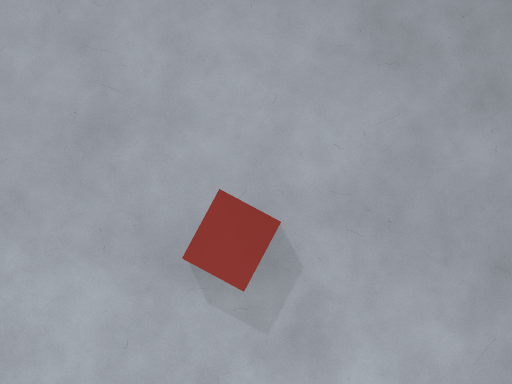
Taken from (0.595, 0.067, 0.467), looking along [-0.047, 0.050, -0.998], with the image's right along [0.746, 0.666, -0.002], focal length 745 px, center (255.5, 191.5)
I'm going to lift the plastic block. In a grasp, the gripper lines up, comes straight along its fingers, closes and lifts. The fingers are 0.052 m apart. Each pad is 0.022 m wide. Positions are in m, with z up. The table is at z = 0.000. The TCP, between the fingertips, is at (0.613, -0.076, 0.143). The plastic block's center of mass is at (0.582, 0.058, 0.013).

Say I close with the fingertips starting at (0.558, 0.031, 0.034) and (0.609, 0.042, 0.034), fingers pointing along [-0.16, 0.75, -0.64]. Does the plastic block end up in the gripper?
No.
